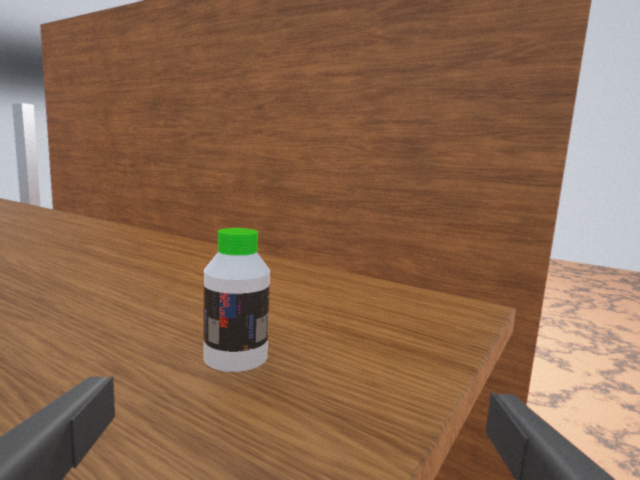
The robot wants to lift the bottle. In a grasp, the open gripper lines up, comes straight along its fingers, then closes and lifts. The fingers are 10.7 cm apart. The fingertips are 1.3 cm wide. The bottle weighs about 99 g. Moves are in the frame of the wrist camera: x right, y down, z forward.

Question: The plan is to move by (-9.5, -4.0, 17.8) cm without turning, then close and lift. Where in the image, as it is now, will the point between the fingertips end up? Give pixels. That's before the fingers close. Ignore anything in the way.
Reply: (177, 250)

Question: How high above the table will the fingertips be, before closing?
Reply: 8.1 cm

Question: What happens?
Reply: A finger hits the bottle on the way in.

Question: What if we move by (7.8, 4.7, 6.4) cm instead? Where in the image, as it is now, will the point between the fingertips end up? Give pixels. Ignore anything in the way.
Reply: (486, 455)

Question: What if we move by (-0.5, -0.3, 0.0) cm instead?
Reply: (287, 395)

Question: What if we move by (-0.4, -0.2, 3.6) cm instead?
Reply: (295, 361)

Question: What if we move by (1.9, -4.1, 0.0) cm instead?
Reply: (368, 261)
